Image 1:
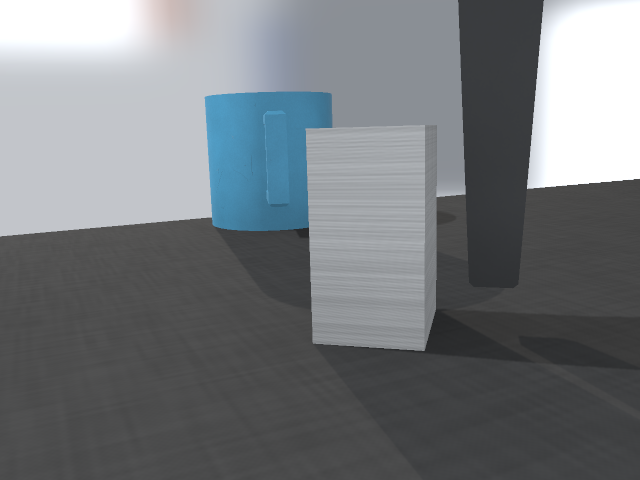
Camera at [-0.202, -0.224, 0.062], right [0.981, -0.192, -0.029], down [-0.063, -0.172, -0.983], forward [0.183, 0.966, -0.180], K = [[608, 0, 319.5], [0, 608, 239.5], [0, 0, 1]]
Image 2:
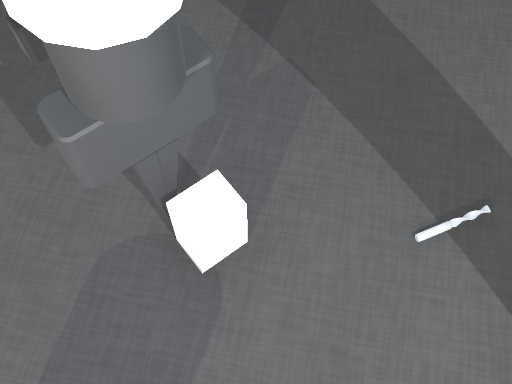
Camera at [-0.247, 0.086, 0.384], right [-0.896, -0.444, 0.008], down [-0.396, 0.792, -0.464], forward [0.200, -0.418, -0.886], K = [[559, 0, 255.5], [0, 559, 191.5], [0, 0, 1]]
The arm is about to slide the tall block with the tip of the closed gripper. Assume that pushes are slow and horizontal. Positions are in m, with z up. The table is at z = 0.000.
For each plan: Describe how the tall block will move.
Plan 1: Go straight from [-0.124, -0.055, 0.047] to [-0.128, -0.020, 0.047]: It slides, and turns counterclockwise by about 25° (seen from above).
